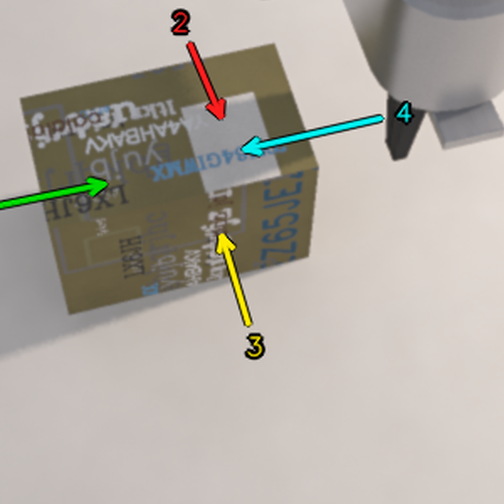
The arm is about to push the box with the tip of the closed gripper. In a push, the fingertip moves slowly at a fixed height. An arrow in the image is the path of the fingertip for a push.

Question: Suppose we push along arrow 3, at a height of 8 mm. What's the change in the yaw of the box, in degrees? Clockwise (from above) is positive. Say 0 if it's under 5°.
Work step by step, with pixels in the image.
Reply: The push goes from (248, 323) to (222, 236).
In the image, it goes mostly up.
The center of mass is at (170, 181). Projected to the push's height, it's at (172, 216).
The push's line passes right of the center of mass.
Pushing up, right of the center of mass, turns it counterclockwise.
Answer: -19
